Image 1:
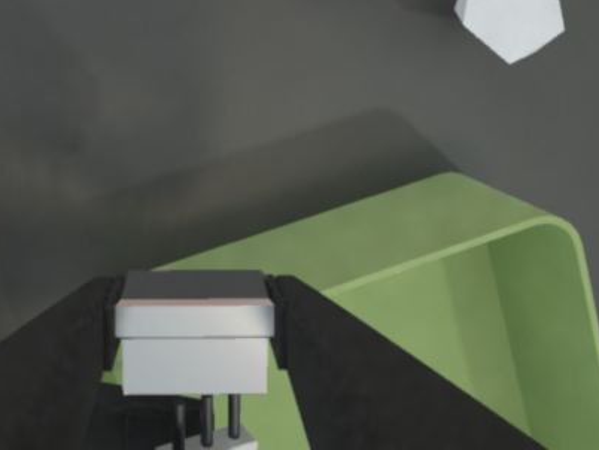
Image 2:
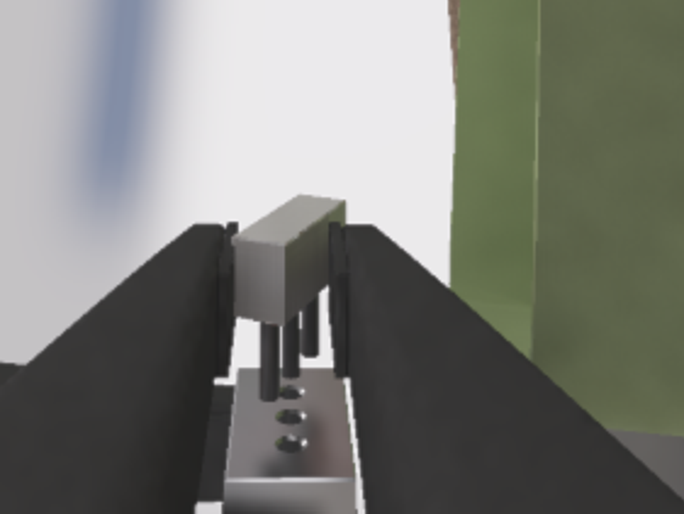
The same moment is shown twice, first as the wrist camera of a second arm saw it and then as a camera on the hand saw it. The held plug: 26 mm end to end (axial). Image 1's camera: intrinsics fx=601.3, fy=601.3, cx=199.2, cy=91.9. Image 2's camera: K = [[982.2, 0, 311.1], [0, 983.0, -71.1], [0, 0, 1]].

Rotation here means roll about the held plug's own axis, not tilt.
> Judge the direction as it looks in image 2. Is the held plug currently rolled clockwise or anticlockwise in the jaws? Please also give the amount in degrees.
Clockwise, 25 deg
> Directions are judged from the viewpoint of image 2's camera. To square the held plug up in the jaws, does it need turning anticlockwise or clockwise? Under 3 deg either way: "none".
Anticlockwise
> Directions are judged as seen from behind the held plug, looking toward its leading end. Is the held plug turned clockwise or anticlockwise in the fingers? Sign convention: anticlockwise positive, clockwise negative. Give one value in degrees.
-25
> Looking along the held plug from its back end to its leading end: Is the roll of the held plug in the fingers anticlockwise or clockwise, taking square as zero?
Clockwise
